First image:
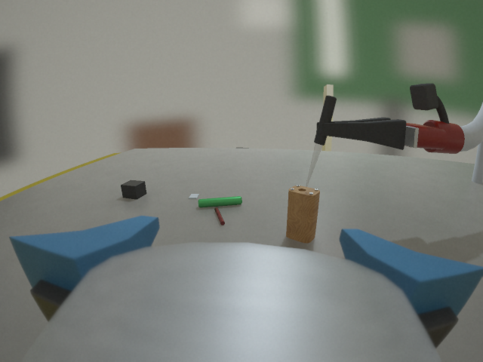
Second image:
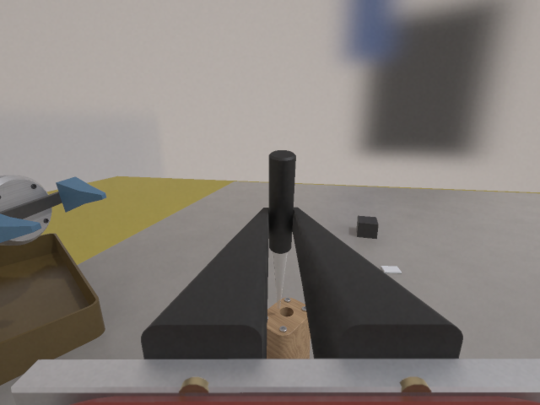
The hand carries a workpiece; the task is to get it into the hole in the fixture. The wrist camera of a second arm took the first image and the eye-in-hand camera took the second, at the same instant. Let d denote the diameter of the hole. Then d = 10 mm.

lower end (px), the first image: [306, 187]
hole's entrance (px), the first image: [302, 189]
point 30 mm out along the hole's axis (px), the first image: [303, 166]
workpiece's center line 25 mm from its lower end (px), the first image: [312, 167]
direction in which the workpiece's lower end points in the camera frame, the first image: [-0.23, 0.93, 0.29]
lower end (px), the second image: [278, 308]
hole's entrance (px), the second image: [286, 311]
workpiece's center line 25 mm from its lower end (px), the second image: [279, 282]
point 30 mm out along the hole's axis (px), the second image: [287, 274]
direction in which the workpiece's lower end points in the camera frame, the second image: [0.00, 0.87, 0.50]
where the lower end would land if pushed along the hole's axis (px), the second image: [278, 314]
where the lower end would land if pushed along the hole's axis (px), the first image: [305, 191]
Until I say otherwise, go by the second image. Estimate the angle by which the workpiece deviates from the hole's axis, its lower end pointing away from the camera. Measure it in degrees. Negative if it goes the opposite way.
14
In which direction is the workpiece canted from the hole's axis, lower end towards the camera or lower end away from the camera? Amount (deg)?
14° away
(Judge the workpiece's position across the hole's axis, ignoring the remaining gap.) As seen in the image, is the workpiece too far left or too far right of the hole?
Too far left
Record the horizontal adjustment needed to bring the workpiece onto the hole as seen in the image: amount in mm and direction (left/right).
6 mm right
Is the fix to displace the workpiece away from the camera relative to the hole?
Yes
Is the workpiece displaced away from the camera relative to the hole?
No
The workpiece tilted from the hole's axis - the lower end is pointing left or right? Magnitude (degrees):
1° left
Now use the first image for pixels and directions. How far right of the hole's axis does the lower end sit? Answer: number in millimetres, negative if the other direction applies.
5
